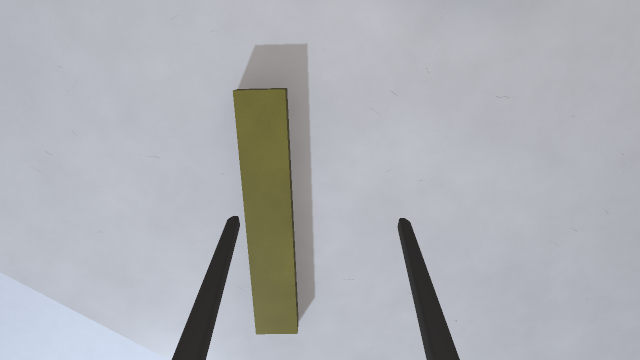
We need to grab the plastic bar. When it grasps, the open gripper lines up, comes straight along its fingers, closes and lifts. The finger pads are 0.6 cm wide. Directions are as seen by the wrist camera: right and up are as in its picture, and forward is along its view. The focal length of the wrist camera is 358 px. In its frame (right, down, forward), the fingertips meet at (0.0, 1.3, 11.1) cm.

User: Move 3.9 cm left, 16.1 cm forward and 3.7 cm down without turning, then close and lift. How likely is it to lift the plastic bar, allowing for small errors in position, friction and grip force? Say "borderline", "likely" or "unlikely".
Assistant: borderline

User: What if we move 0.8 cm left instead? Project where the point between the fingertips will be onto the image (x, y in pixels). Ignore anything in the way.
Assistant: (293, 222)

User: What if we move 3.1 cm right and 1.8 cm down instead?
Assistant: (419, 279)

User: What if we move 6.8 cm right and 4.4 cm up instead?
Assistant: (539, 78)

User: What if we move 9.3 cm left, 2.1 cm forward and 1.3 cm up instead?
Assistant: (67, 179)

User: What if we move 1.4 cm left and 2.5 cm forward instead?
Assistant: (281, 214)
